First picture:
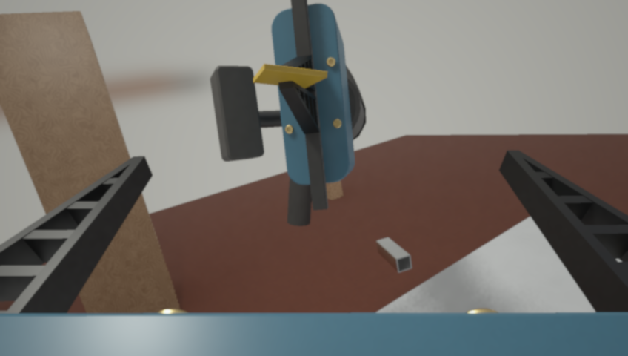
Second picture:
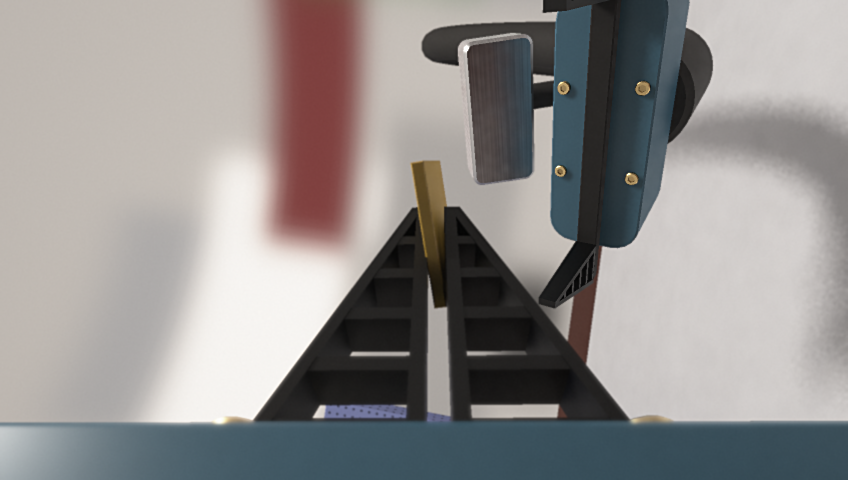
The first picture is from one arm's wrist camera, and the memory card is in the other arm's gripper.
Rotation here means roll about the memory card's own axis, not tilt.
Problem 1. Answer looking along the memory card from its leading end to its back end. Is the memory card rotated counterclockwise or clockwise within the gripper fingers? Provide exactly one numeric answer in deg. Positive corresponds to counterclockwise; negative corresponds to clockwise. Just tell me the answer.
-8

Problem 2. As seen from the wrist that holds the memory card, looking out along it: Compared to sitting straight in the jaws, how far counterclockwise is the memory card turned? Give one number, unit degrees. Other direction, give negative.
+8

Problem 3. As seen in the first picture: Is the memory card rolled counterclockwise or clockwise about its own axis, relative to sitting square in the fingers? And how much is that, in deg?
clockwise, 8°

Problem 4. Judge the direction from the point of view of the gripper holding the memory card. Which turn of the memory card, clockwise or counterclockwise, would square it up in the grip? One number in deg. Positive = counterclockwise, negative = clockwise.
-8
